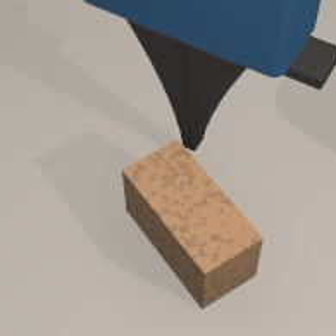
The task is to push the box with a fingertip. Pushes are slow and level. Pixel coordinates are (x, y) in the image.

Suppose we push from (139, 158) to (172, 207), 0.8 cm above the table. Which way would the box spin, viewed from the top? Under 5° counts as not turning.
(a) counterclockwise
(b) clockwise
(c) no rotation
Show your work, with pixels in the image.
In the image, it goes mostly down.
The center of mass is at (189, 223). Projected to the push's height, it's at (189, 234).
The push's line passes through the center of mass.
Pushing down, through the center of mass, slides it with almost no turn.
Answer: c
